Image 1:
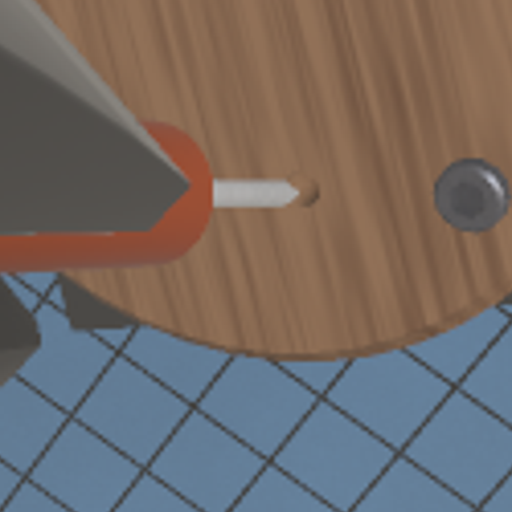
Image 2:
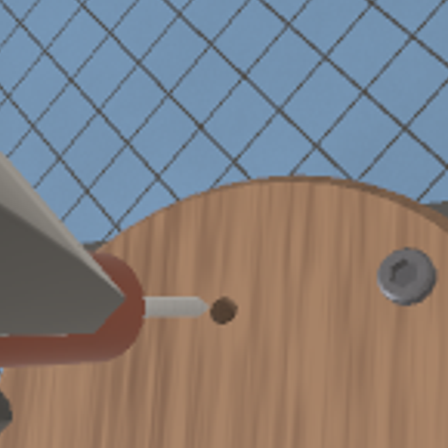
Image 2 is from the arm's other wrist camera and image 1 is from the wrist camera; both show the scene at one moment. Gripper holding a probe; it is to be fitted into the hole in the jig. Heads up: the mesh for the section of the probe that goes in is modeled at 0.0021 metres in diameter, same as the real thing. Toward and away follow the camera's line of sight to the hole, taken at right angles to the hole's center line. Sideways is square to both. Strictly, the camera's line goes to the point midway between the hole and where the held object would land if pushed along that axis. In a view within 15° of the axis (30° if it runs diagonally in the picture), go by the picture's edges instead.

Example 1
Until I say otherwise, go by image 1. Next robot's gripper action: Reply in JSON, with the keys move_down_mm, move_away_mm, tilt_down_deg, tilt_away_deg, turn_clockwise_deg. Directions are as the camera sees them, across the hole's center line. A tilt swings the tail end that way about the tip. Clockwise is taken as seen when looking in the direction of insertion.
{"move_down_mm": 0.0, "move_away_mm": 0.9, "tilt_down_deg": 16, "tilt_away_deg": 13, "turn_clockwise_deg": 0}
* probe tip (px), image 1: [297, 193]
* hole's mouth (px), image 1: [301, 188]
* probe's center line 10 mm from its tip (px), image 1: [243, 193]
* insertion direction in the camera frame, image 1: [0.51, -0.36, 0.78]
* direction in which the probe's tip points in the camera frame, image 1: [0.54, 0.00, 0.84]
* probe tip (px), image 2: [207, 306]
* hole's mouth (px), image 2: [223, 310]
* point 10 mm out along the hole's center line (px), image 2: [186, 277]
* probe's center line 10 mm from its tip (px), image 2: [167, 307]
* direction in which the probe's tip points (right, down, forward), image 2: [0.54, 0.00, 0.84]
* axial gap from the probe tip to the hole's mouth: 2.5 mm
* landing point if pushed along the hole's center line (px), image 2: [216, 314]
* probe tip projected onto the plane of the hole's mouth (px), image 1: [309, 183]
